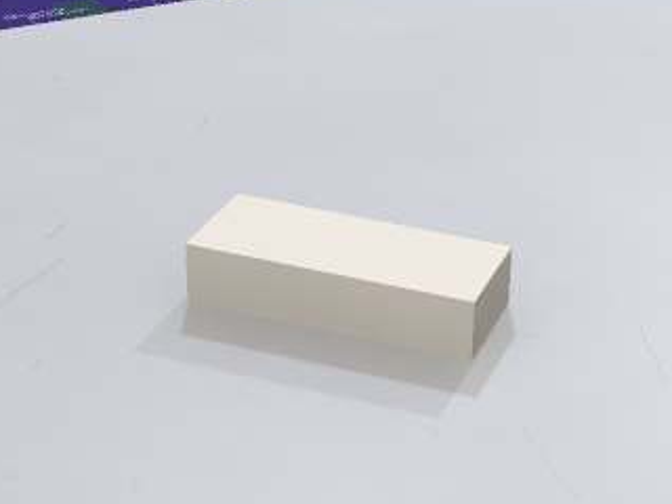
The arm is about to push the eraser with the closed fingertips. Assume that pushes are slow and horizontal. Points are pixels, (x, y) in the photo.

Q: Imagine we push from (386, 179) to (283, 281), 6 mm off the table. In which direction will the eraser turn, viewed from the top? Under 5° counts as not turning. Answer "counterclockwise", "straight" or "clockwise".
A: counterclockwise
